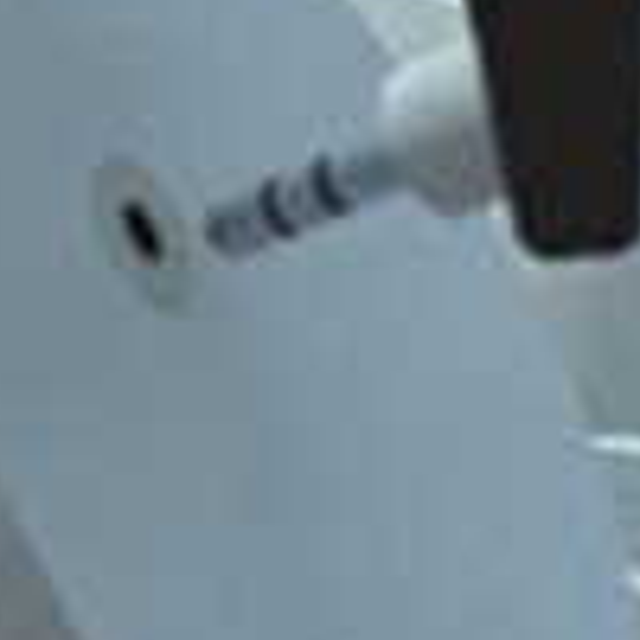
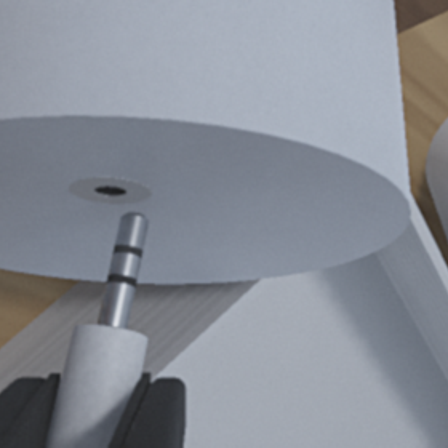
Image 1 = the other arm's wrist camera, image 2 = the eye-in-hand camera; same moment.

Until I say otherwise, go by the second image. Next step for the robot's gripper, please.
Tilt the gripped plug's rear end 7° right, pivoting on its tip. Shift the gripped plug 3 mm left and 4 mm toward the camera. Then slide it straight in.
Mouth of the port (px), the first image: (142, 231)
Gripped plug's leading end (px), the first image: (217, 235)
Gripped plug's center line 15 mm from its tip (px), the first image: (446, 137)
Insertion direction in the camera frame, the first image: [-0.70, 0.39, 0.59]
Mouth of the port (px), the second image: (110, 190)
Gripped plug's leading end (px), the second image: (135, 215)
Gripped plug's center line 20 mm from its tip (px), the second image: (98, 389)
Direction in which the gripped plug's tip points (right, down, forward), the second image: [0.12, -0.86, 0.49]
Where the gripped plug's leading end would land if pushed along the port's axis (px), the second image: (136, 202)
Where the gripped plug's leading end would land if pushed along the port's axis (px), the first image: (192, 247)
